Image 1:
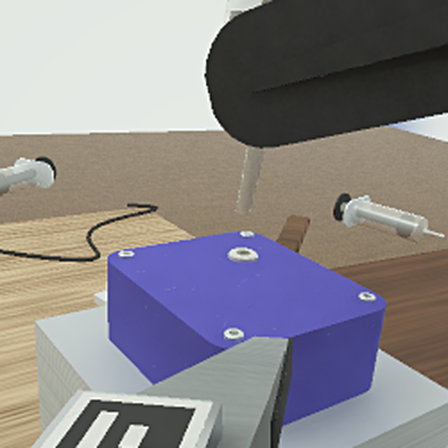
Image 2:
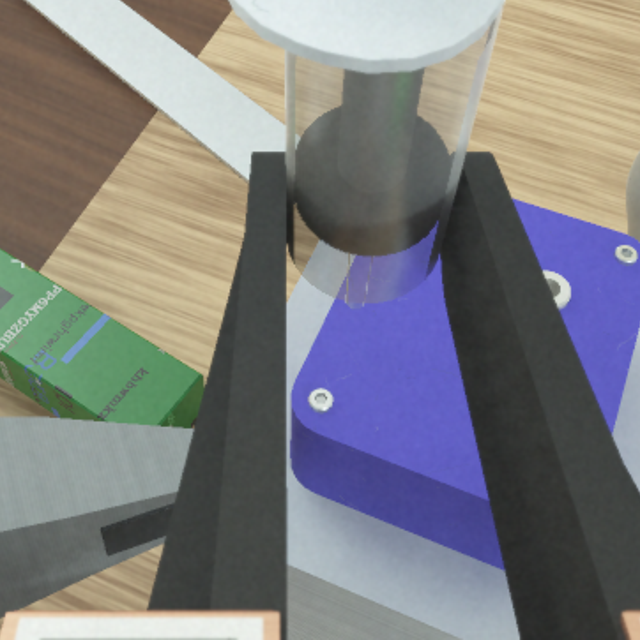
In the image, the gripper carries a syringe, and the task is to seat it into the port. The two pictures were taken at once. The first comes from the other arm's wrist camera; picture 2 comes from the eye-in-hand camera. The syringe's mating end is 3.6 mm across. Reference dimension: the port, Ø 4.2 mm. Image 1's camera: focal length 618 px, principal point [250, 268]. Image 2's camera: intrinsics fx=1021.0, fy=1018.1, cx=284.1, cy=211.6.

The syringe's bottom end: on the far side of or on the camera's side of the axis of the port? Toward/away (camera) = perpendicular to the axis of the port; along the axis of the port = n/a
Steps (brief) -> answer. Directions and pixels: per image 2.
Image 2: tip at [355, 301], port at [548, 287]
Image 1: tip at [243, 212], port at [243, 252]
Let g be the gap along the axis, d the offset away from image 2's camera, and s the offset to the right in image 2
s ≈ -29.5 mm
In image 2 it looks -11.2 mm out along the axis: 0.61 g + 0.79 d + 0.1 s = -11.2
In image 1 it looks 8.2 mm out along the axis: 0.93 g + 0.26 d + 0.25 s = 8.2
Solving: g = 25.1 mm, d = -29.8 mm
=> camera's side
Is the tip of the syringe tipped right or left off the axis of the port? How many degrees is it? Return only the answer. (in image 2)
left, 2°
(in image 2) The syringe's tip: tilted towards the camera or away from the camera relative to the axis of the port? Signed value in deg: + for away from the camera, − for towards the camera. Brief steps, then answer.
Tip at [355, 301]
50 mm back along its center line: [381, 91]
If it were straight, that would be at [379, 45]
The difference has a component of 41.7 px towards the camera
At about 6.44 px/mm, that's 41.7 / 6.44 = 6.5 mm
Its rear end leans asin(6.5 / 50) = 7° that way, so its tip points away from the camera
=> 7
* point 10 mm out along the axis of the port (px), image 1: [246, 218]
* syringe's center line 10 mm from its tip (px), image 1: [252, 164]
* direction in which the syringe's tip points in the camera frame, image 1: [-0.19, 0.88, 0.44]
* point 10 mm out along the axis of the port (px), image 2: [560, 254]
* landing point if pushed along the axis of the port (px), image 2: [347, 383]
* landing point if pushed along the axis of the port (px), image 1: [234, 320]
